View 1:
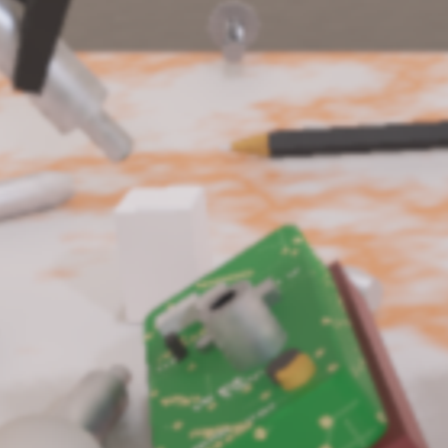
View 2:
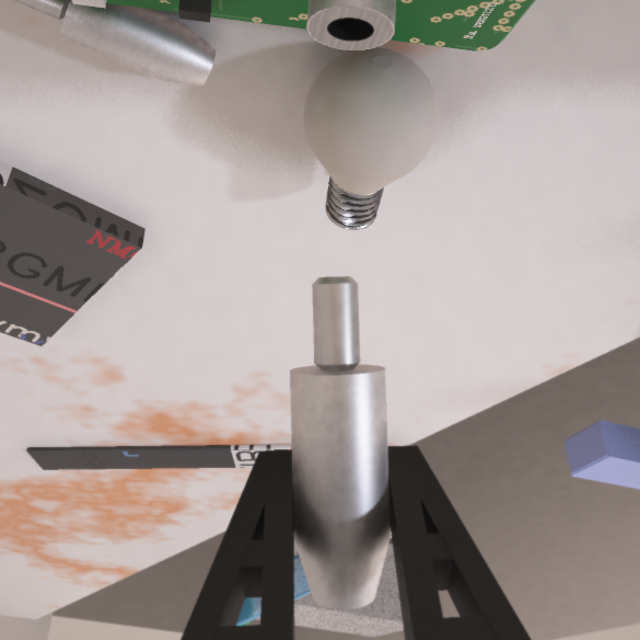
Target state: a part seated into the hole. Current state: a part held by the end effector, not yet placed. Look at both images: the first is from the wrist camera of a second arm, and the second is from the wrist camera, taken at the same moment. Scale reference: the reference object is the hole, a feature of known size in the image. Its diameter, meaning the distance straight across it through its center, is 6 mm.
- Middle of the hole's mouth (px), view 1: (223, 300)
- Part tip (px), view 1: (125, 154)
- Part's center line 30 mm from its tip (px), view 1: (10, 35)
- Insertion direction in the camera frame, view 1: [0.57, 0.80, 0.17]
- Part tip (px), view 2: (334, 276)
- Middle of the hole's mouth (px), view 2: (350, 29)
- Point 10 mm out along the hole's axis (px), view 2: (345, 103)
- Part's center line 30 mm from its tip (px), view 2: (342, 530)
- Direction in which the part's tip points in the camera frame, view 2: [-0.03, -1.00, 0.02]
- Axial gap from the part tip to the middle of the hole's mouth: 32.4 mm
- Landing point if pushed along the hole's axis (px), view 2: (350, 25)
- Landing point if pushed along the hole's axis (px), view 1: (228, 297)

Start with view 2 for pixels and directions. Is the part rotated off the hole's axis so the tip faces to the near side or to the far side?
Near side

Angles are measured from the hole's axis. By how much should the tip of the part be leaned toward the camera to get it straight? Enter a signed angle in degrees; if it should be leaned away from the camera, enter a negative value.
-8°

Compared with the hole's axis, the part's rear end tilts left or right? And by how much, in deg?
Right, 5°

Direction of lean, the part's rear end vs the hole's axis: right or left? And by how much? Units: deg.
Right, 5°

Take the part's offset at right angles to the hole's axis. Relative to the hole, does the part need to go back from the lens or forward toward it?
Back from the lens, 1.0 mm.

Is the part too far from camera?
No

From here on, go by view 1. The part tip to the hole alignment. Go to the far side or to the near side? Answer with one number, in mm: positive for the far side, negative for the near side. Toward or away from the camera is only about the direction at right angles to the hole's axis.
0.0
